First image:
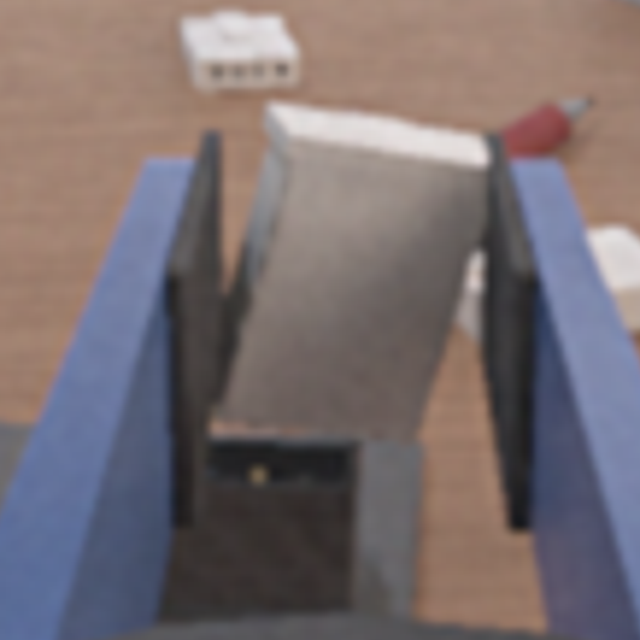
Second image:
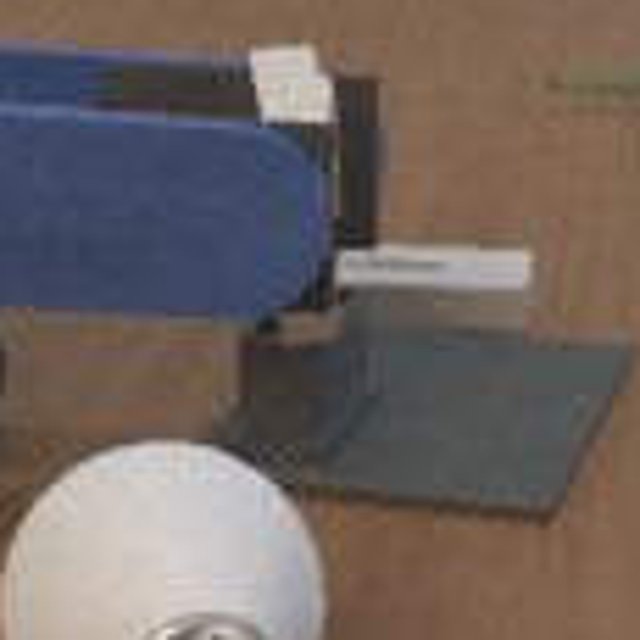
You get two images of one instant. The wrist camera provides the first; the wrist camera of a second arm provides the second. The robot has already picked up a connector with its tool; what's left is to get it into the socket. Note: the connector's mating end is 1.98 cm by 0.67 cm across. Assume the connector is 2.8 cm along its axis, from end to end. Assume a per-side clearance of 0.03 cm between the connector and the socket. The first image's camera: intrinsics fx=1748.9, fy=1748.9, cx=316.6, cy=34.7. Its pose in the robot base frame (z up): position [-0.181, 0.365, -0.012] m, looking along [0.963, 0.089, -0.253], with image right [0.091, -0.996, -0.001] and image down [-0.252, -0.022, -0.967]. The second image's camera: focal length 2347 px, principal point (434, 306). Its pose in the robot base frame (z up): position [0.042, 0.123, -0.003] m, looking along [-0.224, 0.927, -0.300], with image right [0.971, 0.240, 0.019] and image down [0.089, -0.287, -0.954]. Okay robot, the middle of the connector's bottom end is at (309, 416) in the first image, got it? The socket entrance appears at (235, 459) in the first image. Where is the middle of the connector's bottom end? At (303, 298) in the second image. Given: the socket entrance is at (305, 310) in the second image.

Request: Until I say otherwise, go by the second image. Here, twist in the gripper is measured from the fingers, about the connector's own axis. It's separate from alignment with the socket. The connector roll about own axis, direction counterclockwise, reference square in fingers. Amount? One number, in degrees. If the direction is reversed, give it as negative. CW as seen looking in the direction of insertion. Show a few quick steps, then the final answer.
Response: Across its bottom, its midline runs from (275, 300) to (331, 295)
Square in the fingers, that would run from (275, 296) to (330, 300)
So it's rolled about 18° counterclockwise
Answer: 18

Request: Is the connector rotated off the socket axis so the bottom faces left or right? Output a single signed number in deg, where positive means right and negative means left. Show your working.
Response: Bottom at (303, 298)
20 mm back along its center line: (293, 150)
If it were straight, that would be at (303, 134)
The difference has a component of 9.6 px left
At about 8.65 px/mm, that's 9.6 / 8.65 = 1.1 mm
Its upper end leans asin(1.1 / 20) = 3° that way, so its bottom points right
Answer: 3

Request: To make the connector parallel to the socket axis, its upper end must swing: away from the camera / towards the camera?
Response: away

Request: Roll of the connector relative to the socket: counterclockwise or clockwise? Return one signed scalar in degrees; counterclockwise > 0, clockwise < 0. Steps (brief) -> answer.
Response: Across its bottom, its midline runs from (275, 300) to (331, 295)
Matched to the socket, that would run from (276, 295) to (330, 301)
So it's rolled about 22° counterclockwise
Answer: 22

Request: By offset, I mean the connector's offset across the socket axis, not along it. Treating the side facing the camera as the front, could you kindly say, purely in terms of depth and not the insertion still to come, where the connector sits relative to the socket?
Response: In front of it

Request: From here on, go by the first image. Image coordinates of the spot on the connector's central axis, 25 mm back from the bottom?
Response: (383, 167)

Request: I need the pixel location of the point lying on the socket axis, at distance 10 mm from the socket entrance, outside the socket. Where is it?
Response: (233, 358)

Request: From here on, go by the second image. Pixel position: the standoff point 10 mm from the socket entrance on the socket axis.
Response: (305, 231)

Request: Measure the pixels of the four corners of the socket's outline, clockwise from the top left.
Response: (250, 332), (300, 284), (356, 289), (309, 338)

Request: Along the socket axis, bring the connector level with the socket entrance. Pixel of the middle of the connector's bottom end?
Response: (303, 327)

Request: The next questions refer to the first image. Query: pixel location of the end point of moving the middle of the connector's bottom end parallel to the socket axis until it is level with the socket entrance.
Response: (309, 453)

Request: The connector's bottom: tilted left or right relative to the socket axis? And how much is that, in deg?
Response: left, 15°

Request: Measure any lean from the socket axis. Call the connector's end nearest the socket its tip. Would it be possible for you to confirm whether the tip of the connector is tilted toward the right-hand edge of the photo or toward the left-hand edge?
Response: It is tilted toward the left-hand edge.
